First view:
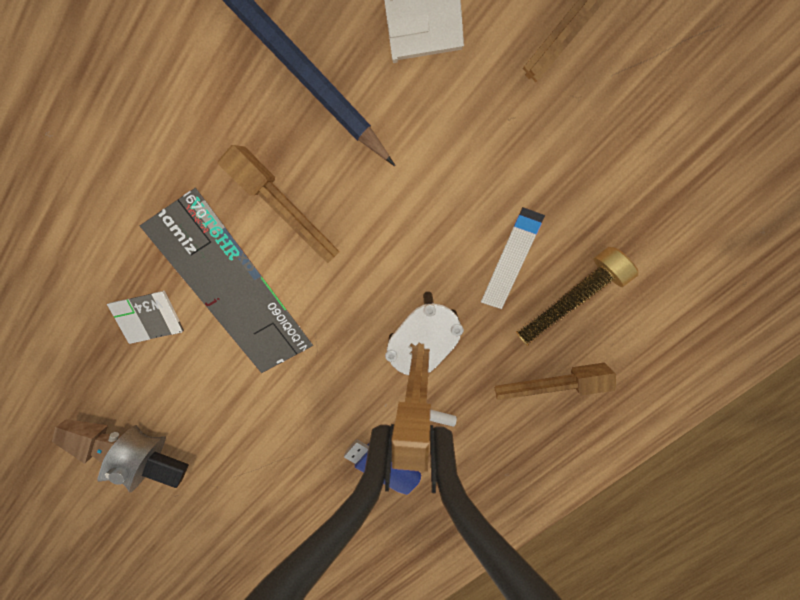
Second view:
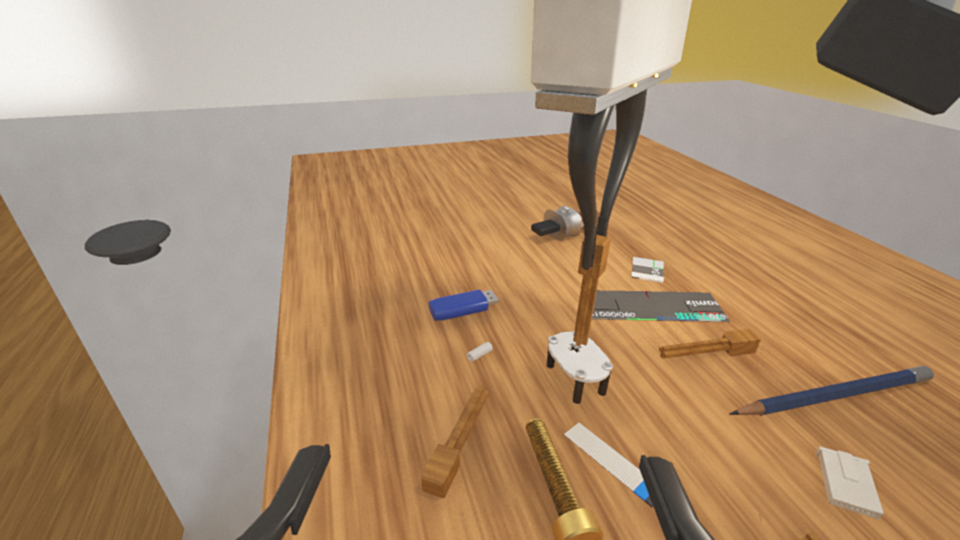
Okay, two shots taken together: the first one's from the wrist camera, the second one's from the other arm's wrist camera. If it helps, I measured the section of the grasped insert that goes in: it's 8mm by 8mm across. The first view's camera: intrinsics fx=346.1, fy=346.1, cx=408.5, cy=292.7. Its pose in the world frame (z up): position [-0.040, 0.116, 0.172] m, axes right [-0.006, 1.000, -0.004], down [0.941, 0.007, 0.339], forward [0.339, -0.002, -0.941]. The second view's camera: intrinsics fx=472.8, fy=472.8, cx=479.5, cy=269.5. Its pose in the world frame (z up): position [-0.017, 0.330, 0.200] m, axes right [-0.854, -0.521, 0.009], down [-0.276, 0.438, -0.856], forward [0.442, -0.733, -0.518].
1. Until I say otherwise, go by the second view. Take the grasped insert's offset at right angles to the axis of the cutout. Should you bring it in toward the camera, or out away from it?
Out away from it

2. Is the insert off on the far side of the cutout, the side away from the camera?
No

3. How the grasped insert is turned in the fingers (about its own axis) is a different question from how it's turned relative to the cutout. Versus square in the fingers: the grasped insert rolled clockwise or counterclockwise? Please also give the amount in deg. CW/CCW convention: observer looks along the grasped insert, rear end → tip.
0 degrees

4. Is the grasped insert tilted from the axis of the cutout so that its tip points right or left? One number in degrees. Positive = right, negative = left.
0

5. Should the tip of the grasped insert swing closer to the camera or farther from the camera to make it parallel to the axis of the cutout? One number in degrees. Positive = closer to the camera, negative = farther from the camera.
-5

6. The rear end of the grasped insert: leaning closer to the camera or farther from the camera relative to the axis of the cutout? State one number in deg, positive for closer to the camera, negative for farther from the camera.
-5
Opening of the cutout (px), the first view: (416, 349)
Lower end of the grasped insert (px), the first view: (421, 350)
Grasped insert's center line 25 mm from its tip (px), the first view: (418, 381)
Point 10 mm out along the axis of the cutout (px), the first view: (416, 360)
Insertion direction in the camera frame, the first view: [0.00, -0.34, 0.94]
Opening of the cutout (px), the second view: (574, 347)
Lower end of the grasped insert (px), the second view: (580, 342)
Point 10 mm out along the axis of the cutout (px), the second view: (576, 334)
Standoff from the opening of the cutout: 7.1 mm
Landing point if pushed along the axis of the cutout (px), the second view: (578, 352)
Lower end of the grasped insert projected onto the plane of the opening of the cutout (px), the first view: (420, 343)

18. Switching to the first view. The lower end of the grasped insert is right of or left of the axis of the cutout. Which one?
Right

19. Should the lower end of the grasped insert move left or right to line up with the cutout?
Left
